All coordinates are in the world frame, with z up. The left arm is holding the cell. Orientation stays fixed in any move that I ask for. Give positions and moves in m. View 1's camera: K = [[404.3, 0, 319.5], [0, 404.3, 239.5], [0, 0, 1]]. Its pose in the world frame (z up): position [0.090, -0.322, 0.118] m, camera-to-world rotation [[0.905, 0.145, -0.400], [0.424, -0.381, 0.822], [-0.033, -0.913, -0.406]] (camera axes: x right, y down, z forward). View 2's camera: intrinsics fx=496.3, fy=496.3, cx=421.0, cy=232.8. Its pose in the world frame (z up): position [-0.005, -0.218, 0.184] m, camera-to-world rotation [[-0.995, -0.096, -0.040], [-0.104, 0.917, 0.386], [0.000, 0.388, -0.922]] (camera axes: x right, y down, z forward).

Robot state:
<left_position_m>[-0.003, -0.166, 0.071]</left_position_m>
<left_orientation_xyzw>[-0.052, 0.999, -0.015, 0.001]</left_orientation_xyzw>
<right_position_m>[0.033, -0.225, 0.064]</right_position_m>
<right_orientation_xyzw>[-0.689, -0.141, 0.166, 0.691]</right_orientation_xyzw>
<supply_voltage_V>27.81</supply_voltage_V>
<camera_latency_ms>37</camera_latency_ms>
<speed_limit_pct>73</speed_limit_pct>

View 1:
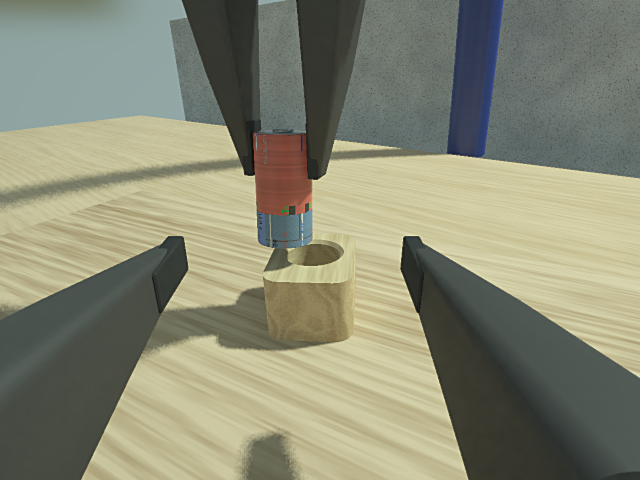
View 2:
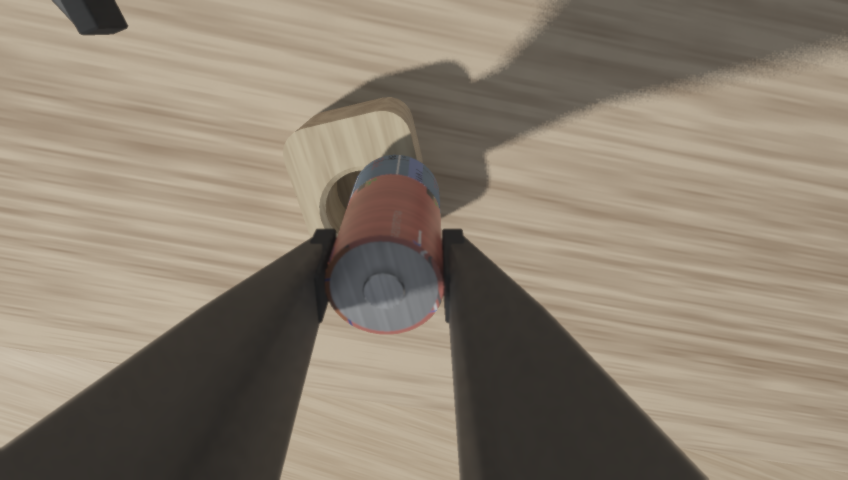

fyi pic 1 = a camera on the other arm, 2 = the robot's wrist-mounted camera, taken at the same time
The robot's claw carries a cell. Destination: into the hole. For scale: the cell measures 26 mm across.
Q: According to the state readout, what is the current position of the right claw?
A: [0.033, -0.225, 0.064]
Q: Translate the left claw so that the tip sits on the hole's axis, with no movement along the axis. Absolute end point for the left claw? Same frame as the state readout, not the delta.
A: [0.007, -0.156, 0.071]
